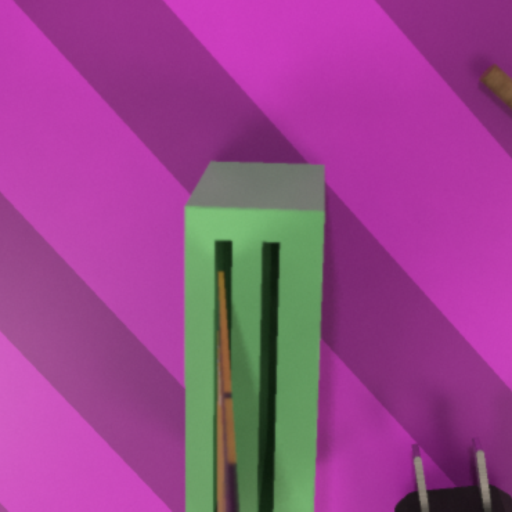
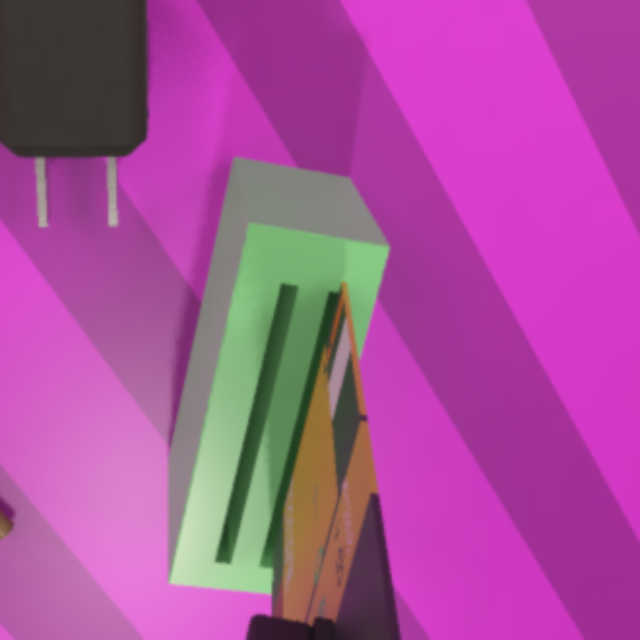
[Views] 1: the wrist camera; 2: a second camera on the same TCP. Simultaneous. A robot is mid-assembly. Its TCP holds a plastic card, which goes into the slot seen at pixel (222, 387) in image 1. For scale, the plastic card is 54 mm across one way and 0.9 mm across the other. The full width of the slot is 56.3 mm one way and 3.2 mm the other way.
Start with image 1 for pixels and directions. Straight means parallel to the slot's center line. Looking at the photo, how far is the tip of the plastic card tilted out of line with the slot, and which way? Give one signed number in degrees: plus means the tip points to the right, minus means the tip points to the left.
-7°
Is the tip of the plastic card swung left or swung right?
It's swung left.
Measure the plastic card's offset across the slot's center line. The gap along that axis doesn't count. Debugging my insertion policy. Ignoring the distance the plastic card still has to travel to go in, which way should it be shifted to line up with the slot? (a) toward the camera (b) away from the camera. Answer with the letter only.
a
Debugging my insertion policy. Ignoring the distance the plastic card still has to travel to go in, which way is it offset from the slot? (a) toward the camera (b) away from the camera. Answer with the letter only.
b
